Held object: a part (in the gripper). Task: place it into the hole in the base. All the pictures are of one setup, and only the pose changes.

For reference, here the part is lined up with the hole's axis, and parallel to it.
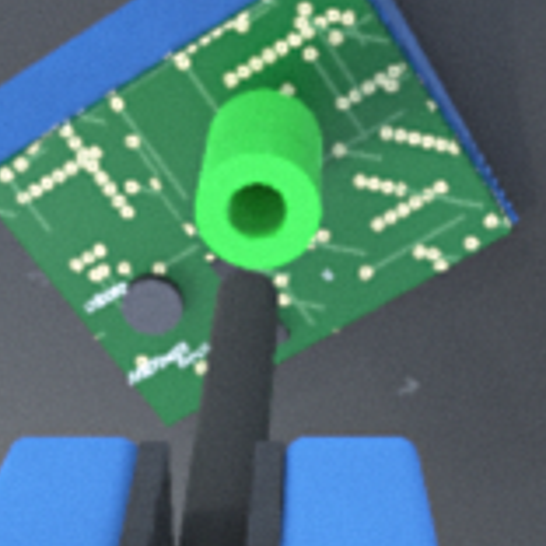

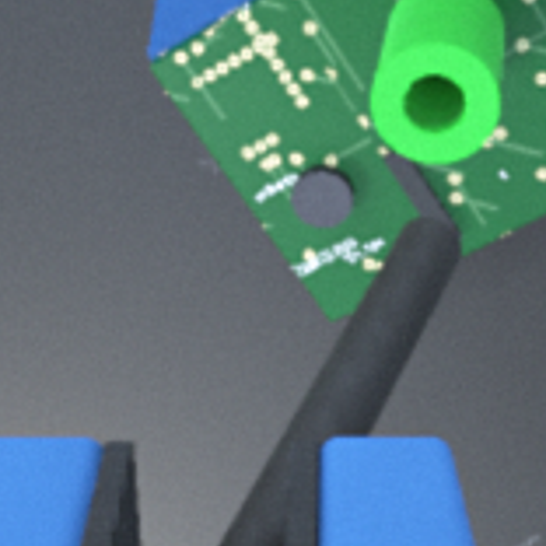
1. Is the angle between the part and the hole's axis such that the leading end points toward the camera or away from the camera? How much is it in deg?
8 deg toward

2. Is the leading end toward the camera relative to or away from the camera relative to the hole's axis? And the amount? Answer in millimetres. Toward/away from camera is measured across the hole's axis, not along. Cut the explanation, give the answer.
2 mm away

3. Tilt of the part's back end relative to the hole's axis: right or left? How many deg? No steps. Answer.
12 deg left
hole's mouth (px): (434, 104)
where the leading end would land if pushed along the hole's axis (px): (447, 135)
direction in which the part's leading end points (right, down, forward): [0.33, -0.58, 0.74]
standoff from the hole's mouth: 18 mm

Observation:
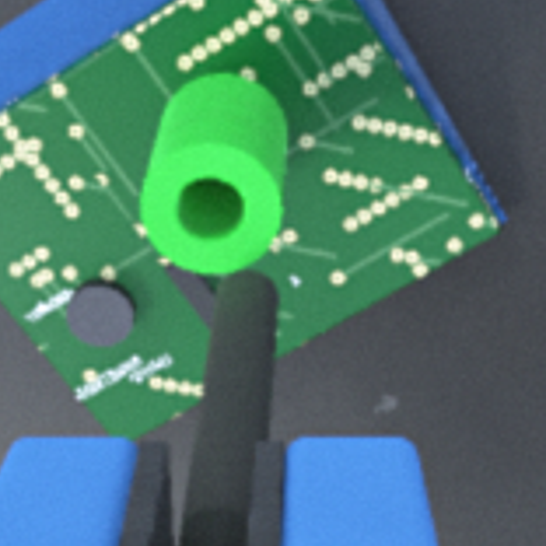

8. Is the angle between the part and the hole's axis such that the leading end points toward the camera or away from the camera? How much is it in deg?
0 deg

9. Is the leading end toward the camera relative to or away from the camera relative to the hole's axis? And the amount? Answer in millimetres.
6 mm away

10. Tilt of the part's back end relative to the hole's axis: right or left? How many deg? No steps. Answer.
0 deg
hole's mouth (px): (211, 210)
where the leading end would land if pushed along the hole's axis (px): (249, 287)
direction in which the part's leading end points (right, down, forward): [0.00, -0.47, 0.88]
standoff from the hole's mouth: 1 mm

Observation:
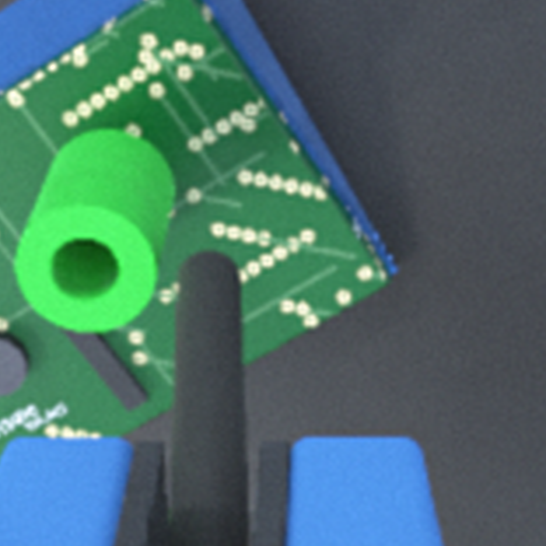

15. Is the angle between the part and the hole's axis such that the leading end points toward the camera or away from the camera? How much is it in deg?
2 deg toward

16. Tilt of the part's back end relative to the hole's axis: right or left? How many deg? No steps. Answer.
5 deg right
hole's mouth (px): (85, 269)
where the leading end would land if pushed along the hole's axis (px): (209, 273)
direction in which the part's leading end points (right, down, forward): [-0.07, -0.51, 0.86]
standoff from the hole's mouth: 0 mm

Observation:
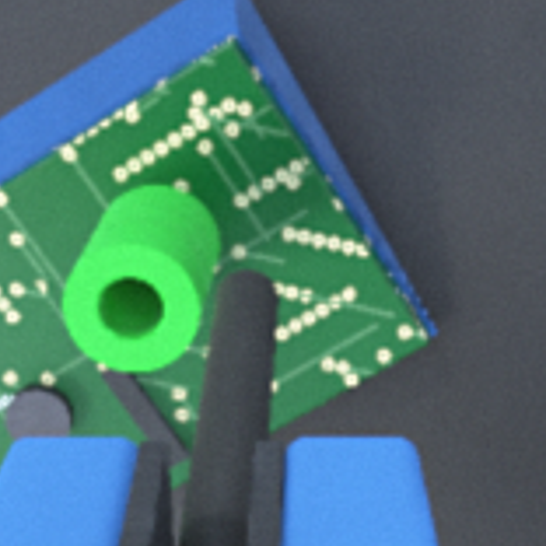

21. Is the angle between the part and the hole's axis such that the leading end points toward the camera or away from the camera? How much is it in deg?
5 deg toward

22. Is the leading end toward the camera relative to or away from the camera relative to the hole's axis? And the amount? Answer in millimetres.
5 mm toward

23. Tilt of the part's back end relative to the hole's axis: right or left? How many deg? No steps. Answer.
4 deg right
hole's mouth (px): (131, 309)
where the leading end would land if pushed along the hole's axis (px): (249, 288)
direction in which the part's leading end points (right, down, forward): [0.00, -0.47, 0.88]
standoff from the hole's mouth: 1 mm

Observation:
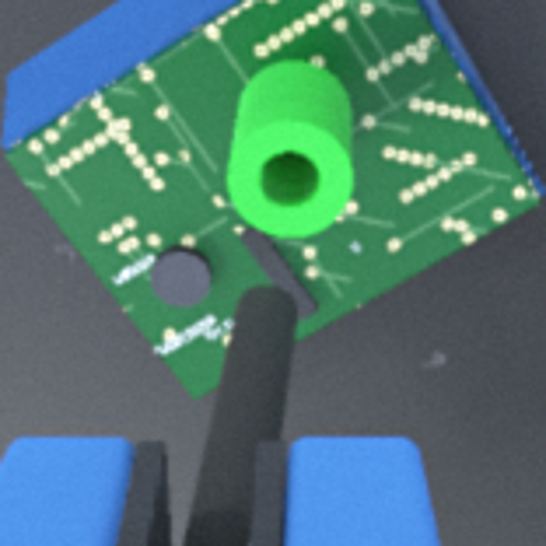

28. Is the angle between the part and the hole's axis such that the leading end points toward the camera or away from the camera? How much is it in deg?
2 deg away

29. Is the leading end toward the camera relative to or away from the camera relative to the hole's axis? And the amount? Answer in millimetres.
3 mm away

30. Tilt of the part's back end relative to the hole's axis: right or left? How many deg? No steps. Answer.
2 deg left
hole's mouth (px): (290, 180)
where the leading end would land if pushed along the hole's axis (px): (275, 217)
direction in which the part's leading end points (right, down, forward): [0.03, -0.44, 0.90]
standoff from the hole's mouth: 17 mm

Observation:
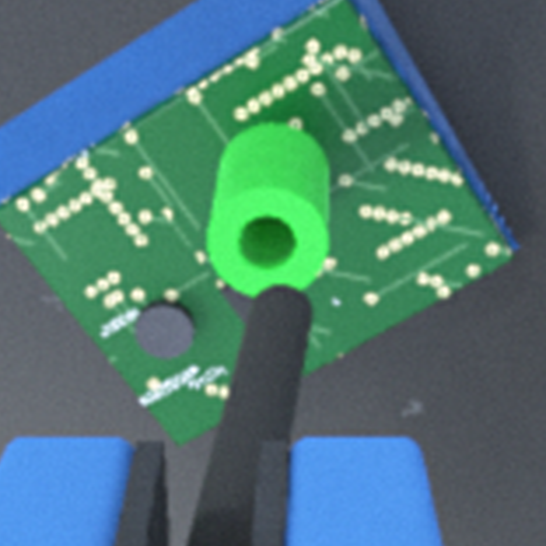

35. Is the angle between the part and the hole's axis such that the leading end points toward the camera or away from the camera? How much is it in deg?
2 deg away

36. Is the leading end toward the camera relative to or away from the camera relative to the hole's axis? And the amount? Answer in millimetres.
3 mm toward

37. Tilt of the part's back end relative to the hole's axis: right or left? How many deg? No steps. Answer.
4 deg left
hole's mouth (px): (267, 243)
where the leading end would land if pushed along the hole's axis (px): (289, 207)
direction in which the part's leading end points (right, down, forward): [0.06, -0.44, 0.90]
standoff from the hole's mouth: 19 mm

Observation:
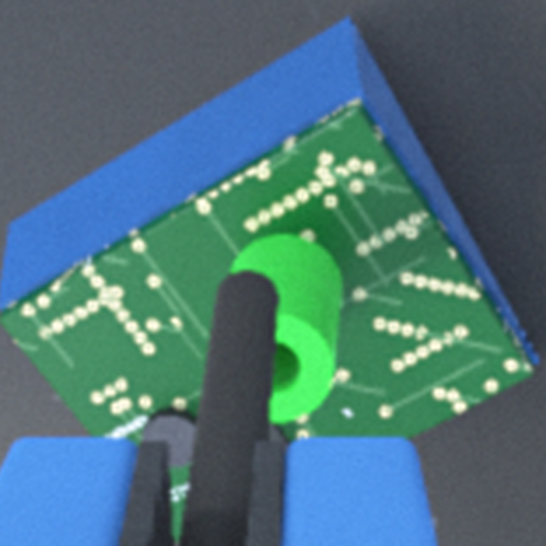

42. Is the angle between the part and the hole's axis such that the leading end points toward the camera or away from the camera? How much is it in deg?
1 deg away

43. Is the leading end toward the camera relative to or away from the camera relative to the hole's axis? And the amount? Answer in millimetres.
11 mm toward

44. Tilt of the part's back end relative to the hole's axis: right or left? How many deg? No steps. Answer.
3 deg right
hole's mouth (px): (271, 368)
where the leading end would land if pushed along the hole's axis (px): (260, 240)
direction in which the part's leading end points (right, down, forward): [0.00, -0.47, 0.88]
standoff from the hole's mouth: 10 mm
